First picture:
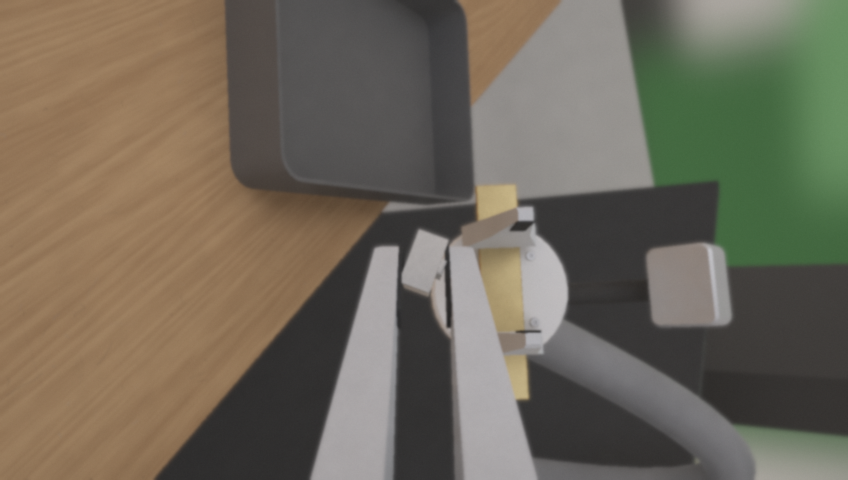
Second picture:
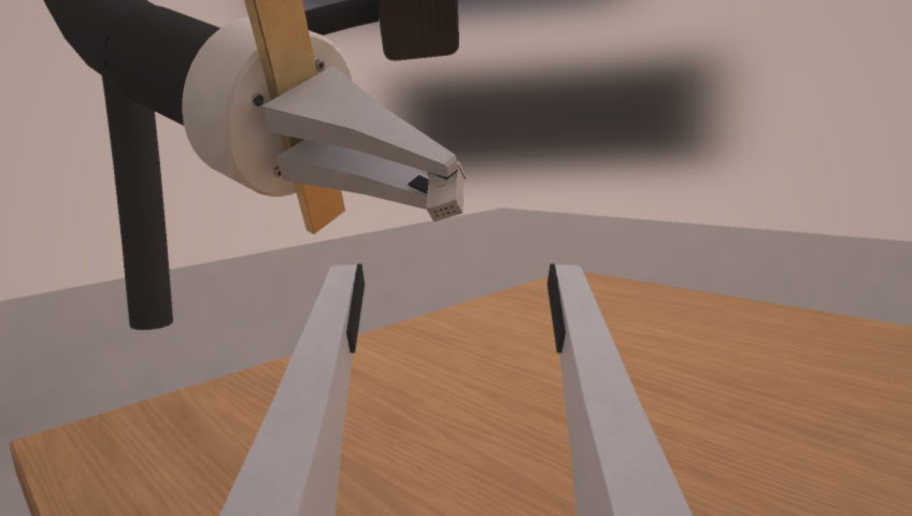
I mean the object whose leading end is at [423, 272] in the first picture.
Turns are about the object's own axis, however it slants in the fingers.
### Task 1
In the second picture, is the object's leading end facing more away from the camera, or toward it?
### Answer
toward
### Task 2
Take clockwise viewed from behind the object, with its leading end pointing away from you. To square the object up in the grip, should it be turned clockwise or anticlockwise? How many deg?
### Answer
20° anticlockwise
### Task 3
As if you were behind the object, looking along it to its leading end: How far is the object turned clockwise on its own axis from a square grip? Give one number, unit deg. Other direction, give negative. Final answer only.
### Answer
20
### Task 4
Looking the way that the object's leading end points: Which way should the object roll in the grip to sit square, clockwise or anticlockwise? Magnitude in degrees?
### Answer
20° anticlockwise
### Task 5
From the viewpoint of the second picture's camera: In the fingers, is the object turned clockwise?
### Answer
no
